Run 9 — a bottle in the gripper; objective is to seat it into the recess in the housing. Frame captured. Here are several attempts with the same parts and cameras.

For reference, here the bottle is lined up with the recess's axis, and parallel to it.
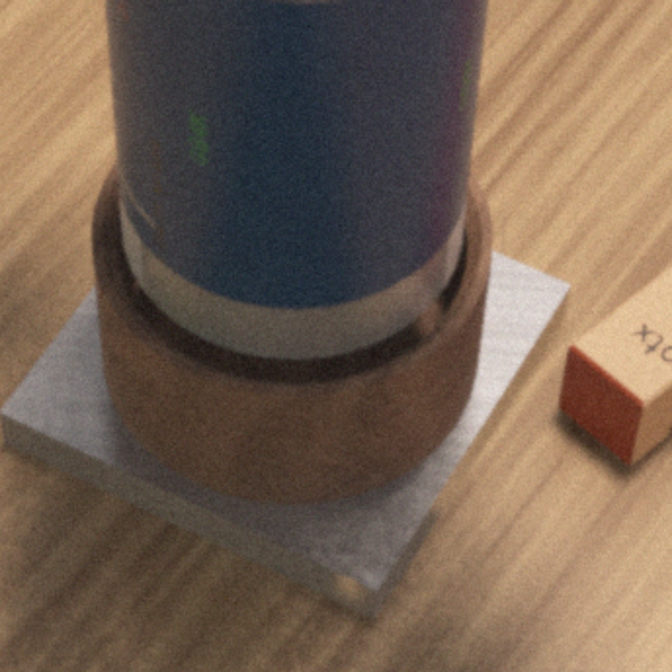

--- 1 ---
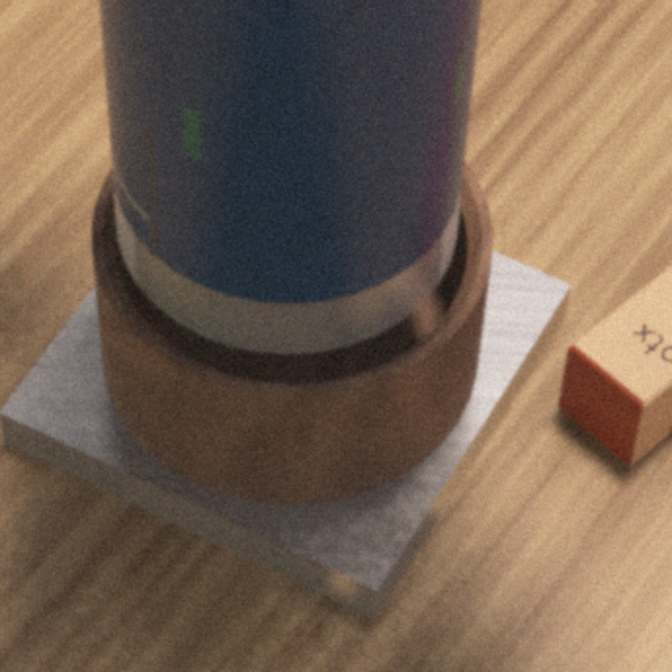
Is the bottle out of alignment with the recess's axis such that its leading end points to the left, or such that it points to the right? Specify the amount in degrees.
0 deg
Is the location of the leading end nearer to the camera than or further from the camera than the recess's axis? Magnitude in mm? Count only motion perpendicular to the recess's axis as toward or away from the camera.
further, 1 mm
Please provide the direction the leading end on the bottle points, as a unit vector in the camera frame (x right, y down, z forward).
[-0.02, 0.49, 0.87]

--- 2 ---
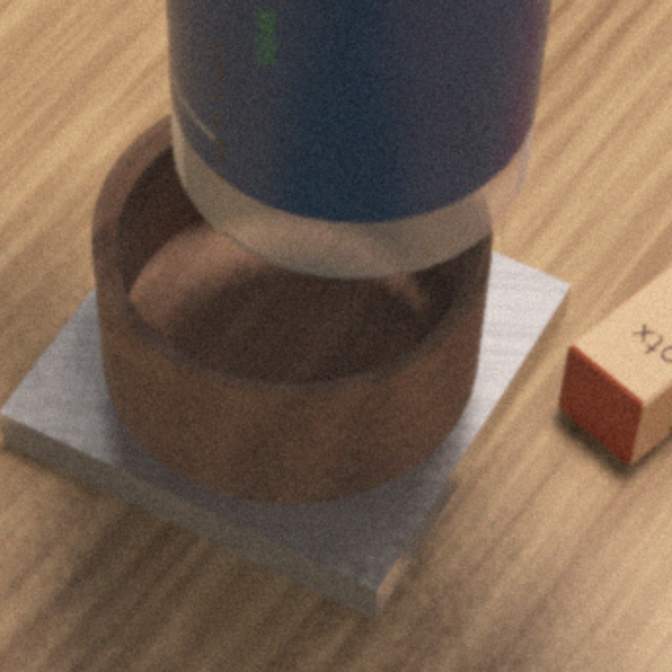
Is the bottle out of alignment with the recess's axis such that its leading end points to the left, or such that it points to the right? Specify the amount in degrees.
0 deg
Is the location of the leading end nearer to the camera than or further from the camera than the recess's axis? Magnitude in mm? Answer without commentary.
nearer, 1 mm
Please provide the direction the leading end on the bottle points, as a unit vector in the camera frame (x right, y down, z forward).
[-0.02, 0.49, 0.87]

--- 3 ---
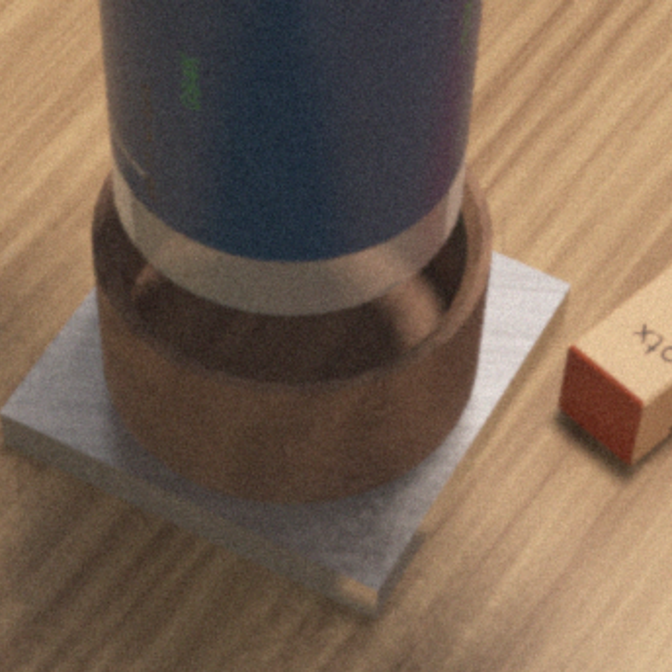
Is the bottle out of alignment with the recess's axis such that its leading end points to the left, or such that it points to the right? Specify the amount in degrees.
0 deg
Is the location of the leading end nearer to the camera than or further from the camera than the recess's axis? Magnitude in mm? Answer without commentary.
nearer, 1 mm
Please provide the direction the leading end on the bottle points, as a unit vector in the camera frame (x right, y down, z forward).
[-0.02, 0.49, 0.87]
